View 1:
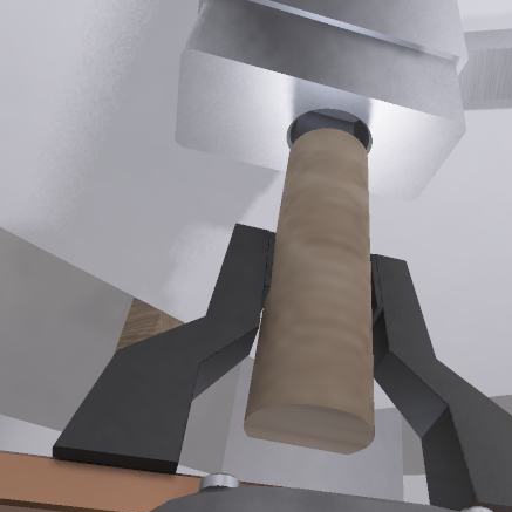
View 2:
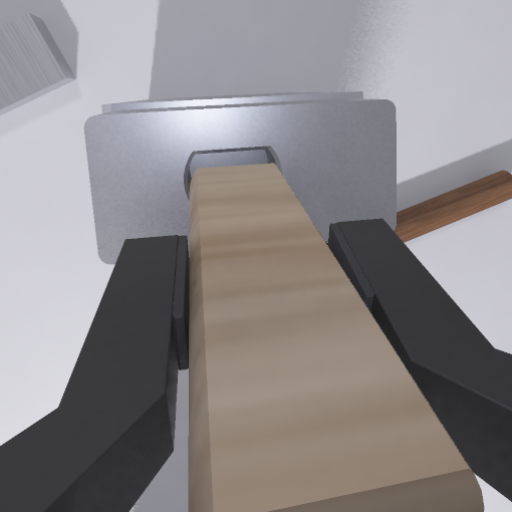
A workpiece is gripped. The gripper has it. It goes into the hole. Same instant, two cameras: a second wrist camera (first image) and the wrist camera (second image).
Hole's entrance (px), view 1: (329,141)
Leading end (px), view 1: (328,160)
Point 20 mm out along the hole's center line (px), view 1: (324,192)
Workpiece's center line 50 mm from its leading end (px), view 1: (317,308)
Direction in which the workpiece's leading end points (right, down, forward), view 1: [0.06, -0.66, 0.75]
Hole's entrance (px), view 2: (234,178)
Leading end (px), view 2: (237,191)
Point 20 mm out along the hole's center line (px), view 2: (240,197)
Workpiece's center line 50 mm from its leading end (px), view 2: (277,329)
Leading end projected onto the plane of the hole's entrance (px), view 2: (234,183)
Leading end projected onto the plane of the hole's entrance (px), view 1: (330,138)
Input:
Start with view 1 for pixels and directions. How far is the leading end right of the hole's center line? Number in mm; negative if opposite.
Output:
0.3
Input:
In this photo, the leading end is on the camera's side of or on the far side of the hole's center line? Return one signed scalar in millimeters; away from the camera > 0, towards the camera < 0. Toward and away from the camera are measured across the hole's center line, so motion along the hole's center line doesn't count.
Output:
-1.2
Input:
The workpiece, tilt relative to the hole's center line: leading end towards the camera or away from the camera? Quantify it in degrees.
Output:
Away, 8°
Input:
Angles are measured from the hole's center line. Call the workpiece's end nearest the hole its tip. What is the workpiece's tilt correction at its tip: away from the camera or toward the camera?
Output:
The tip needs 8° toward the camera.
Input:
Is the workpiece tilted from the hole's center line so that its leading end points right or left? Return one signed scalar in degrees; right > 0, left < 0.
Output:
-1
